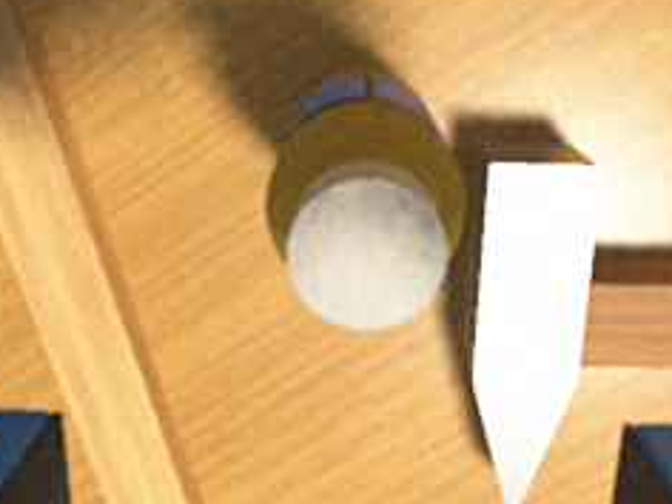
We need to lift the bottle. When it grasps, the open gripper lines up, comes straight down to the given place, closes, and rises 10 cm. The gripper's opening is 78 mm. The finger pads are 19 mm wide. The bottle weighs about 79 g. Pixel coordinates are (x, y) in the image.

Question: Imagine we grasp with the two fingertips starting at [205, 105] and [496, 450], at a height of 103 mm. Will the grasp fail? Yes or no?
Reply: Yes
